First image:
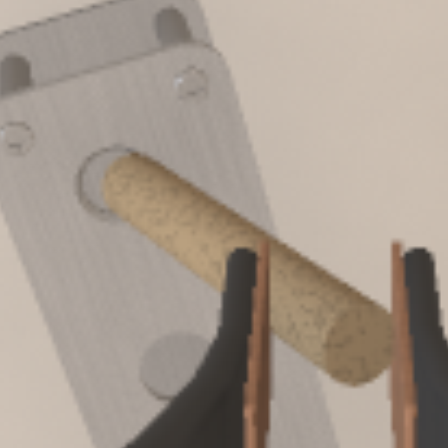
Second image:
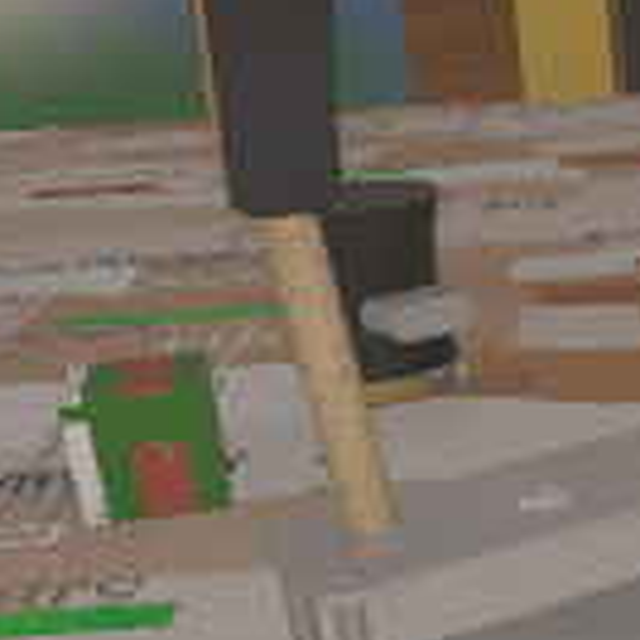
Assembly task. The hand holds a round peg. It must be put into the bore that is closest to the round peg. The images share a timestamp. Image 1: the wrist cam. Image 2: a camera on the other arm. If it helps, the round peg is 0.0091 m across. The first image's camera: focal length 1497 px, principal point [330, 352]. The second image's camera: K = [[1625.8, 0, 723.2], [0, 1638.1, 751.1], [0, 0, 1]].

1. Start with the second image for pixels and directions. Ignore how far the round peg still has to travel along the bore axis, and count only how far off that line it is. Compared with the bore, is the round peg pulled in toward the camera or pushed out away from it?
Pushed out
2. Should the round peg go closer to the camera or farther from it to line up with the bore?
Closer
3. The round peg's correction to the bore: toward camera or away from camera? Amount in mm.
Toward camera, 2 mm.
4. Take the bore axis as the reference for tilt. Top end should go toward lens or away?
toward
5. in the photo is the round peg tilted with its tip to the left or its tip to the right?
right
